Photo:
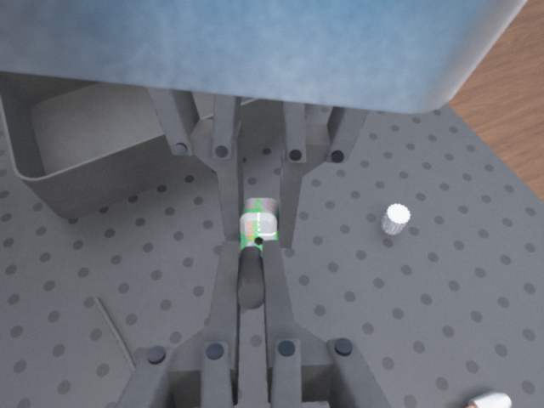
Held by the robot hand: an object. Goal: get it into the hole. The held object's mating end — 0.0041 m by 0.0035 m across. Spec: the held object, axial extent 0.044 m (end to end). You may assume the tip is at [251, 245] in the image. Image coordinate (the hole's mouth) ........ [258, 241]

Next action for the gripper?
Swing the object's tail end 4° left and 12° farther from the camera, pivoting on its tip. Shift the object 2.8 mm right and 0.9 mm closer to the camera. Then push it straight in.
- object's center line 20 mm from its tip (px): [251, 264]
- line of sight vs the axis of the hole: 32°
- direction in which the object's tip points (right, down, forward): [-0.05, -0.26, 0.96]
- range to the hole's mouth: 16.0 cm
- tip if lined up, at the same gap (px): [258, 244]
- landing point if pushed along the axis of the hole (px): [252, 241]
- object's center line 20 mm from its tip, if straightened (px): [245, 273]
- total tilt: 13°
